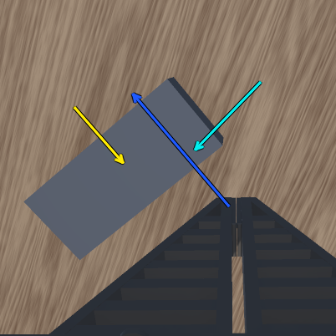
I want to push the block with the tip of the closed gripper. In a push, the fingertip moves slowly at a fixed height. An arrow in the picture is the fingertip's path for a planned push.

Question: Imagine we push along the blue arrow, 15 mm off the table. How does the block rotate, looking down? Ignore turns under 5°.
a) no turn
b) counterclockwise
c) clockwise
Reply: b
